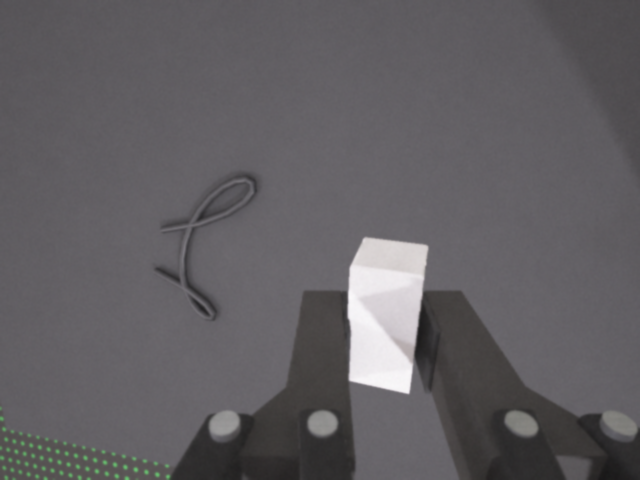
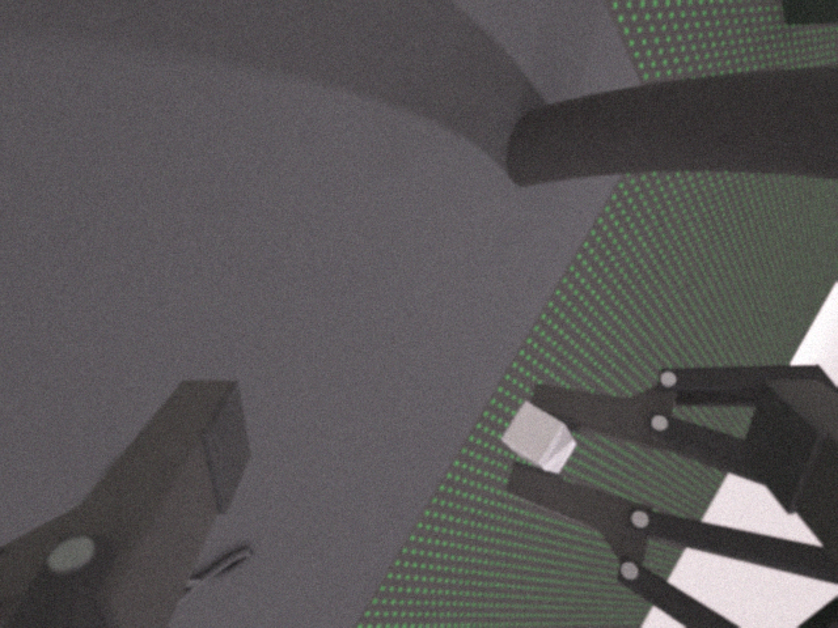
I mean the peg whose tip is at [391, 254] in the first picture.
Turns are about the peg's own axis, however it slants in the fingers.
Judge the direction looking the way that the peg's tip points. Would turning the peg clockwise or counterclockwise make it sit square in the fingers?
Clockwise

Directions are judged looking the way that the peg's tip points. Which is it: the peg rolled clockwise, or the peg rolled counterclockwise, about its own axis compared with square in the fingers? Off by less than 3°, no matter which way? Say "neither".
Counterclockwise

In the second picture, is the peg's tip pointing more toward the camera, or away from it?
Toward
